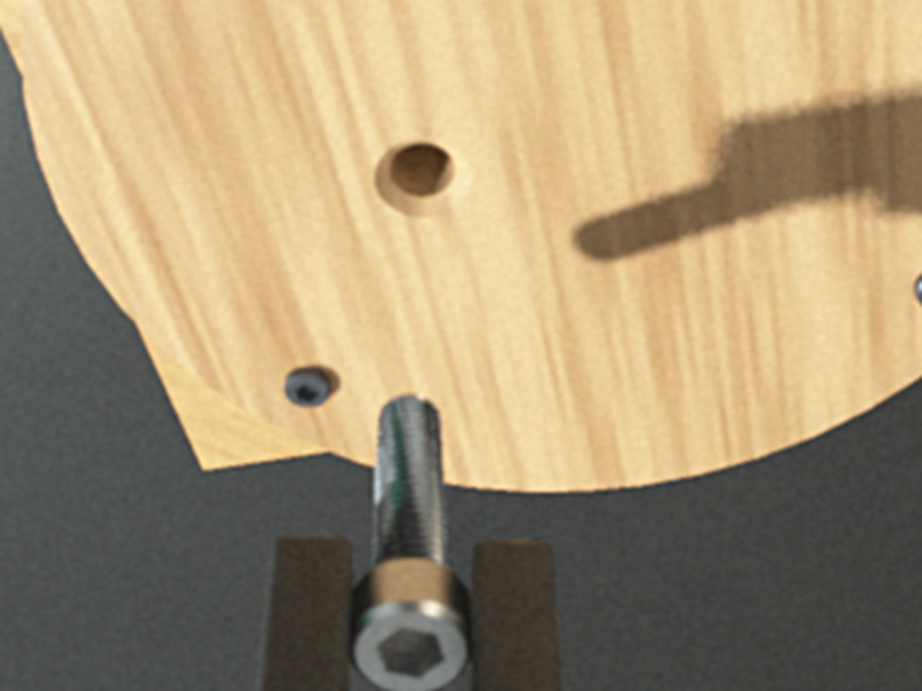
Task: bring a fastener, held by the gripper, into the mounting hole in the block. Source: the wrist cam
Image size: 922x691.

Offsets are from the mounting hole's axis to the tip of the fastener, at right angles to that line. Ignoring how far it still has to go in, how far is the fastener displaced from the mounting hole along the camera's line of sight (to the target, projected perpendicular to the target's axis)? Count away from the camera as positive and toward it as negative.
+12.0 mm

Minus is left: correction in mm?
0.8 mm

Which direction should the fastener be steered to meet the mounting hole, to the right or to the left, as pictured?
It should be steered to the right.

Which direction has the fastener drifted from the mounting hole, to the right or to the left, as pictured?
It has drifted to the left.

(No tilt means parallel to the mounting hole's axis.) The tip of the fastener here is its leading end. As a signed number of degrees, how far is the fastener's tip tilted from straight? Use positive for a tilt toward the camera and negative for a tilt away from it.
-9.6°

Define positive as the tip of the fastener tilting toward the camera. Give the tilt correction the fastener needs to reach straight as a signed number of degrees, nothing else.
9.6

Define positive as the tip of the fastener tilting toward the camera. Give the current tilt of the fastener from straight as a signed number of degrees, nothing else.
-9.6
